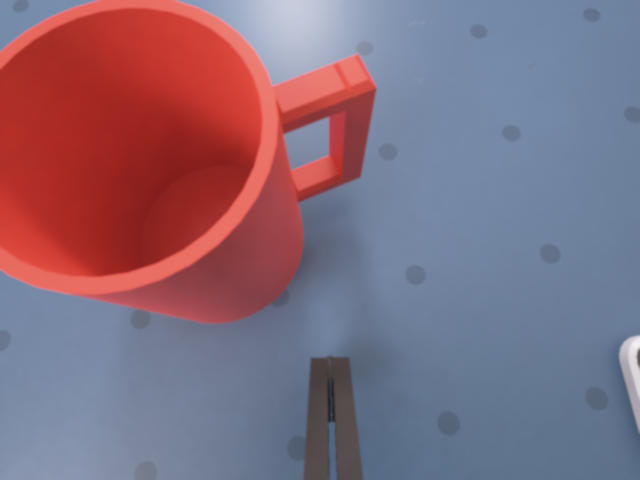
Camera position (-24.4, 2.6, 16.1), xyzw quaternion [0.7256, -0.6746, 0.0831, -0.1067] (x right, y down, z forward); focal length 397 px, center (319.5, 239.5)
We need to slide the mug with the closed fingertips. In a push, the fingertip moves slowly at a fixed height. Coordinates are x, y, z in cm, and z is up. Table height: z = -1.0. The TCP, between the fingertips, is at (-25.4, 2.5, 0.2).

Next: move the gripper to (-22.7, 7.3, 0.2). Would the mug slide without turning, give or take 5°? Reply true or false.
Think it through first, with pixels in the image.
The push goes from (330, 376) to (216, 297).
In the image, it goes mostly left.
The center of mass is at (207, 201). Projected to the push's height, it's at (226, 225).
The push's line passes below the center of mass.
Pushing left, below the center of mass, turns it clockwise.
Answer: false
